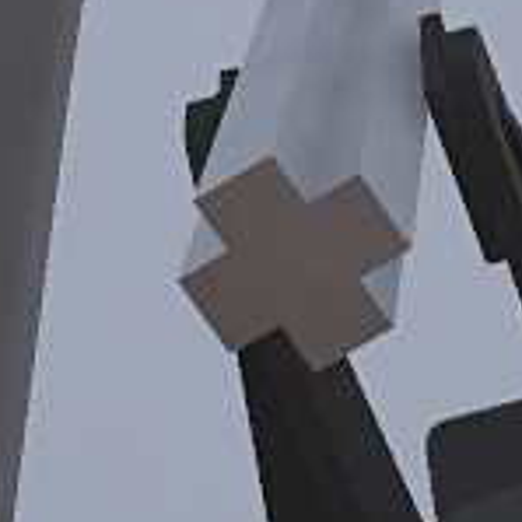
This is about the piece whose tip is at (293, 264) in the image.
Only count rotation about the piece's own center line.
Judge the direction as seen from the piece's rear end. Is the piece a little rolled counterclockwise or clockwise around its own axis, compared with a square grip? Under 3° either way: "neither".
clockwise

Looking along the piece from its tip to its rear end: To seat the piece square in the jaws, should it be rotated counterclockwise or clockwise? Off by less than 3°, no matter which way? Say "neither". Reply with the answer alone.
clockwise

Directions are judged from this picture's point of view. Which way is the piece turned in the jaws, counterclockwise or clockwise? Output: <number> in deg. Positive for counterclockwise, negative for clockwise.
16

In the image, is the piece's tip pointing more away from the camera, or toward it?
toward

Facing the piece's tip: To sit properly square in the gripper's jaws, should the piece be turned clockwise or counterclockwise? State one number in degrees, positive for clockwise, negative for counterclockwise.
16
